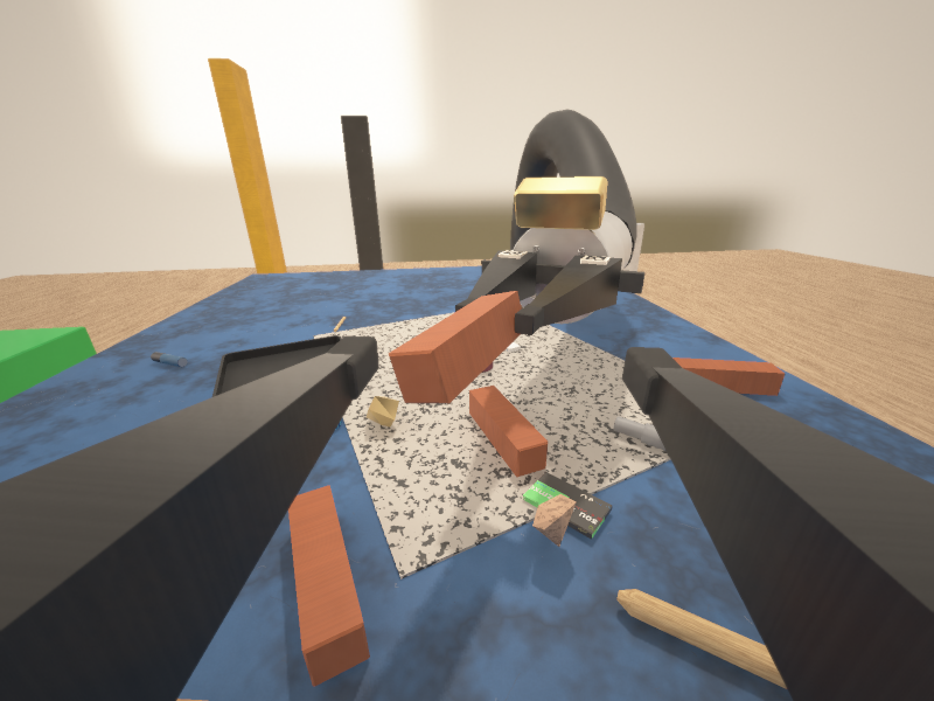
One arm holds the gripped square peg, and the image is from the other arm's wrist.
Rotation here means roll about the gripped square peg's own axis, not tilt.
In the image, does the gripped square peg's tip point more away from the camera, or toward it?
Toward
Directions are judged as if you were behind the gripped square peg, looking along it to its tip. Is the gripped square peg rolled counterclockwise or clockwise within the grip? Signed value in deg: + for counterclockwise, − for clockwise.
-15
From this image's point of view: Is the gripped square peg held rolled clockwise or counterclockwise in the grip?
Counterclockwise
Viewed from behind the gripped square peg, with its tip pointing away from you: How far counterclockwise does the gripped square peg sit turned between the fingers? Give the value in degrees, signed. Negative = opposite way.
-15
